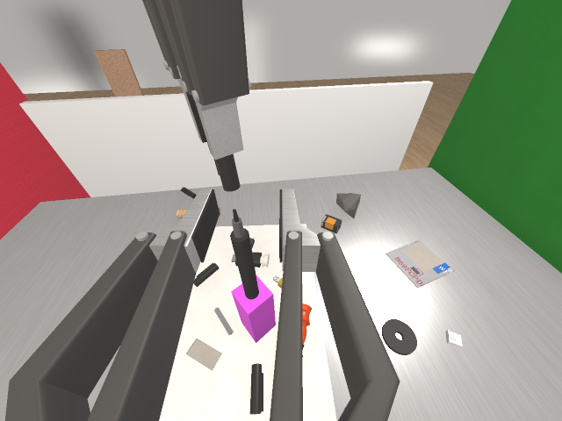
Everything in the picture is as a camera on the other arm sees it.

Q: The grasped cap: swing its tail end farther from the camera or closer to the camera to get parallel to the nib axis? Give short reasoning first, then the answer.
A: If it were straight, the grasped cap would be seen about 55° from end-on
It's seen about 62° from end-on
Its tail end leans 62 - 55 = 7° farther from the camera, so its bottom points closer to the camera
Final answer: Closer

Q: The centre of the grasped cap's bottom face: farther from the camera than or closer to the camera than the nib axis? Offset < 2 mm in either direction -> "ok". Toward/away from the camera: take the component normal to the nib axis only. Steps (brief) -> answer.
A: Bottom at (231, 187), nib at (234, 210)
Gap along the axis ≈ 15.6 mm
Pushed straight on, it lands at (235, 203)
Its miss has a component of 6.5 px farther from the camera
Scale that way ≈ 0.82 px/mm
Offset = 6.5 / 0.82 = 7.9 mm
Final answer: Farther

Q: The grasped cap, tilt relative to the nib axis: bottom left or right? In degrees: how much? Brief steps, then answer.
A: Bottom at (231, 187)
20 mm back along its center line: (225, 162)
If it were straight, that would be at (227, 163)
The difference has a component of 1.0 px left
At about 1.47 px/mm, that's 1.0 / 1.47 = 0.7 mm
Its tail end leans asin(0.7 / 20) = 2° that way, so its bottom points right
Final answer: Right, 2°
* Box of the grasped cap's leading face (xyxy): [223, 183, 240, 191]
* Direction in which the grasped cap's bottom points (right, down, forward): [0.08, 0.80, 0.59]
